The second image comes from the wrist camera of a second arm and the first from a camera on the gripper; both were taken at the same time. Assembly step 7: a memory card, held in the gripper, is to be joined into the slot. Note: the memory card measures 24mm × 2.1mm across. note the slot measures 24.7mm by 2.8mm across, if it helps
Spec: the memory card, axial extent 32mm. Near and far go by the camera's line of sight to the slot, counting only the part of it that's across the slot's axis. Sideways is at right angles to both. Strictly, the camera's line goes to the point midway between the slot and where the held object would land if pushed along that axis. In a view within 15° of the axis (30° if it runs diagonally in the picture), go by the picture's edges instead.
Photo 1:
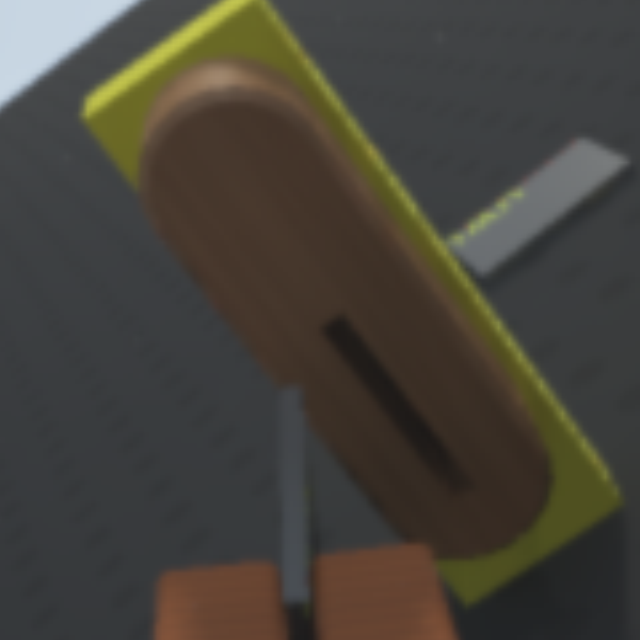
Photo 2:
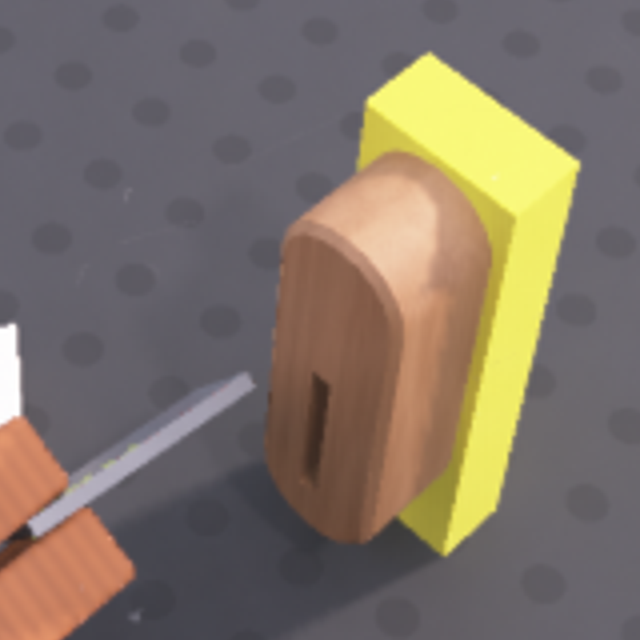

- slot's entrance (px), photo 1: [399, 410]
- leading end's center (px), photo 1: [302, 483]
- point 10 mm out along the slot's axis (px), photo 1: [412, 452]
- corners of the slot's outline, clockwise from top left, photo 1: [319, 328], [342, 312], [476, 486], [454, 501]
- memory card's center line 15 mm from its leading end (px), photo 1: [305, 578]
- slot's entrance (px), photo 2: [314, 434]
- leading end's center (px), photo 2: [226, 387]
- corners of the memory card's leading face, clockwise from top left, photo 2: [198, 388], [247, 371], [256, 385], [206, 402]
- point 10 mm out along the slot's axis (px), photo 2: [257, 483]
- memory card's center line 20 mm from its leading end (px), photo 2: [95, 477]
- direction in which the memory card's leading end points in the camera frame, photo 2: [0.81, -0.50, 0.31]
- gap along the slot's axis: 0.003 m
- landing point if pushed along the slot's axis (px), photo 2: [244, 371]
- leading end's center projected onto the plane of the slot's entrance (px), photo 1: [300, 469]
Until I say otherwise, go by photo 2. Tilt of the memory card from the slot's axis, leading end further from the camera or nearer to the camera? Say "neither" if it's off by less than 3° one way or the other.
nearer
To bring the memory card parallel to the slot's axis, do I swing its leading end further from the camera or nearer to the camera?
further
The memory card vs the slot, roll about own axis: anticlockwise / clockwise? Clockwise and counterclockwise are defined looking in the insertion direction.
clockwise
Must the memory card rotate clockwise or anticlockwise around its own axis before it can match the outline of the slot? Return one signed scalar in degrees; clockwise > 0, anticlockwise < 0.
-30
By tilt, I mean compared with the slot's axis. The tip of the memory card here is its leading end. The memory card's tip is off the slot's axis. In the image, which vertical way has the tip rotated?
Down
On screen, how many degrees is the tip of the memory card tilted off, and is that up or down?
5°, down
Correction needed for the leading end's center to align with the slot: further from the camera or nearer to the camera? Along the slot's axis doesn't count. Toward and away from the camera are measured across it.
nearer
